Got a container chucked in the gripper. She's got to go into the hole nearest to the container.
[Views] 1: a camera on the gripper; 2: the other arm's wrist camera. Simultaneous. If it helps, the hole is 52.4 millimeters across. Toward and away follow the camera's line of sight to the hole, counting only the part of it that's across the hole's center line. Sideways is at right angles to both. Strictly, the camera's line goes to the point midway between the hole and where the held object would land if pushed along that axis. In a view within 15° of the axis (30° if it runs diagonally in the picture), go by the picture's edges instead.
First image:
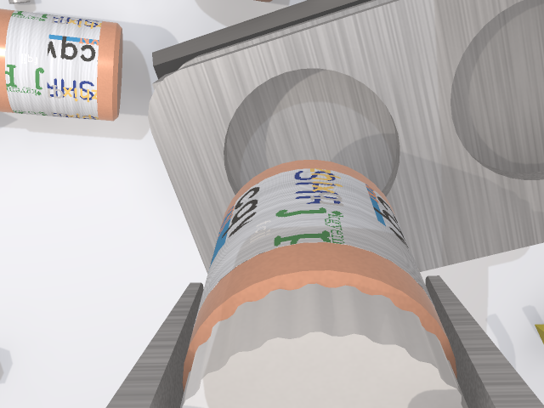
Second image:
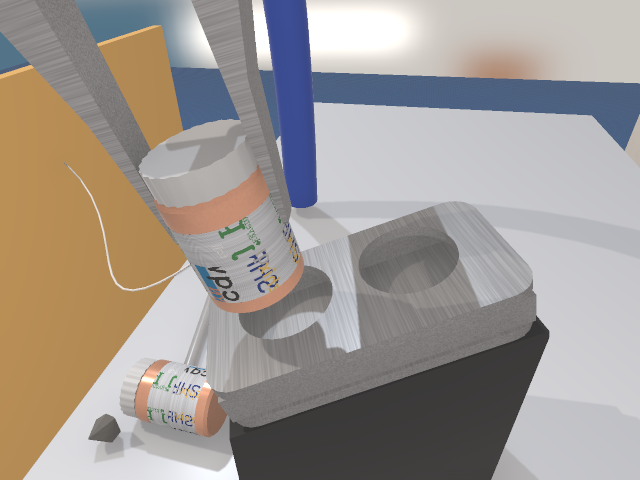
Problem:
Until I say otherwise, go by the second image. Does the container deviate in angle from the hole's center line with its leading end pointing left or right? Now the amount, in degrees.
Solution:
1° left
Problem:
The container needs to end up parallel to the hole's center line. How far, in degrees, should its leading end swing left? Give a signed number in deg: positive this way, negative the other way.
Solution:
-1
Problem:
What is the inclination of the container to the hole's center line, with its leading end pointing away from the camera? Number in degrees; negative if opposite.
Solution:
1
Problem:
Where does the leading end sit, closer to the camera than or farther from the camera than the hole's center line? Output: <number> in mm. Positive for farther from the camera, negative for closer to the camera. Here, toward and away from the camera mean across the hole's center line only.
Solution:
-11.4
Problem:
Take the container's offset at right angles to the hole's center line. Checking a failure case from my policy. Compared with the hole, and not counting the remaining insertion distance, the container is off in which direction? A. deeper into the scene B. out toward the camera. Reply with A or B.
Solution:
B
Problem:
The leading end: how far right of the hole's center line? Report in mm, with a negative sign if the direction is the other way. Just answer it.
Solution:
-7.2
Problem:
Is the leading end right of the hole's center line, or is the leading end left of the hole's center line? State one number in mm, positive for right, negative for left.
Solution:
-7.2
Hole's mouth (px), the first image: (311, 157)
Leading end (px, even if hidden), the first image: (308, 241)
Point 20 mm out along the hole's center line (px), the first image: (312, 180)
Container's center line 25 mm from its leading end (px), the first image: (312, 293)
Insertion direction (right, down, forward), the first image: [0.05, -0.38, 0.92]
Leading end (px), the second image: (258, 278)
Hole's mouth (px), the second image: (285, 299)
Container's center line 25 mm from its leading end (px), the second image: (238, 237)
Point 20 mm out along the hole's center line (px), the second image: (272, 272)
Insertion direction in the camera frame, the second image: [0.28, 0.76, 0.58]
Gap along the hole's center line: 29.1 mm
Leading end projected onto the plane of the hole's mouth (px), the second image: (279, 319)
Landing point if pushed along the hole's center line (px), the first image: (307, 199)
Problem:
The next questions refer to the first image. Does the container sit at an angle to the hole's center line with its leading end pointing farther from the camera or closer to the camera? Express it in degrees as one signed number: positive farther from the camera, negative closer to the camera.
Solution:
-1
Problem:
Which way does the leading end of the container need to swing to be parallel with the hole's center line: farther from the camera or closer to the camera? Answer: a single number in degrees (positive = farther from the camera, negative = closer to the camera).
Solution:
1
